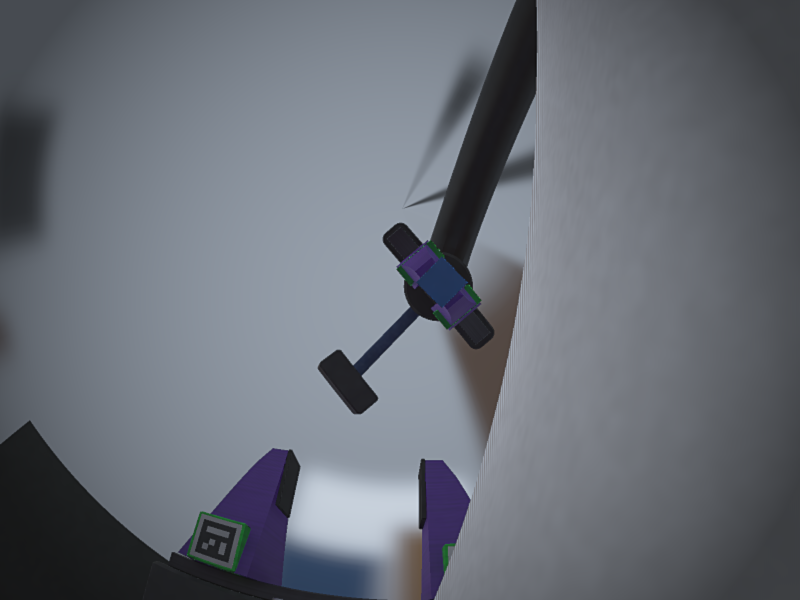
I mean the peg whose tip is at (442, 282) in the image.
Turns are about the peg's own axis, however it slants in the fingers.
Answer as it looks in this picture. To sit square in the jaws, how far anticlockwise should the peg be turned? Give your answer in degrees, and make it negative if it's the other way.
-5

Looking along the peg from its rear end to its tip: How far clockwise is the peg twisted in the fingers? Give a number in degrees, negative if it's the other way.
5

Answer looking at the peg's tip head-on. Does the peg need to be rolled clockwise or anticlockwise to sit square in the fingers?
clockwise
